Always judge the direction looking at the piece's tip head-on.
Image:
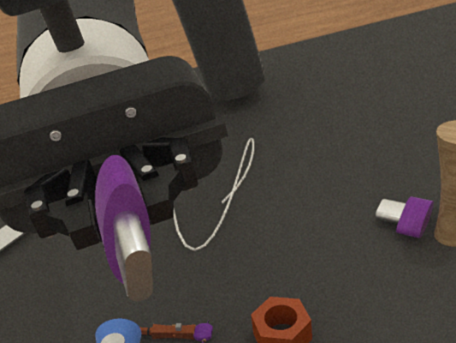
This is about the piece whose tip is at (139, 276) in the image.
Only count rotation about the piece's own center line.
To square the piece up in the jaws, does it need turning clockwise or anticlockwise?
anticlockwise
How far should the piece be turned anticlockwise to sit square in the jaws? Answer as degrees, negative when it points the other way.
12
